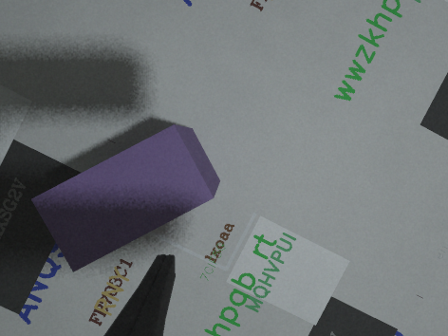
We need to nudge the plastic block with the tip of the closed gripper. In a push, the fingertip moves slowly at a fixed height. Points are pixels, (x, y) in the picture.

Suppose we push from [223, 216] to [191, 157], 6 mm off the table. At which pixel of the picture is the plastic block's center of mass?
[142, 188]

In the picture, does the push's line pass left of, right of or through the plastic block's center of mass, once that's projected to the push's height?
Right of it

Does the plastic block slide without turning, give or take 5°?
No.
